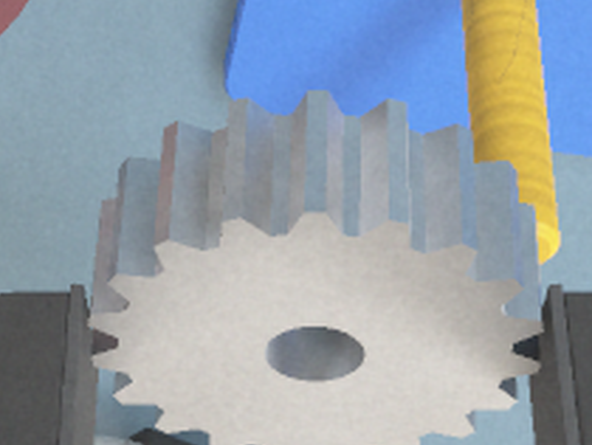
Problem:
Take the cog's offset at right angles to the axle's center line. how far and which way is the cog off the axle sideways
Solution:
16.0 mm left
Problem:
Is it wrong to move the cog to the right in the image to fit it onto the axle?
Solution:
No
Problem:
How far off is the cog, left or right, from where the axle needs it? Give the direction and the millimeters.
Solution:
16.0 mm left
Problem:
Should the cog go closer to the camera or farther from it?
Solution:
Farther
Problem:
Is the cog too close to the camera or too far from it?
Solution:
Too close
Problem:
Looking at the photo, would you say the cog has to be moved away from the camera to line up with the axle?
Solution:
Yes
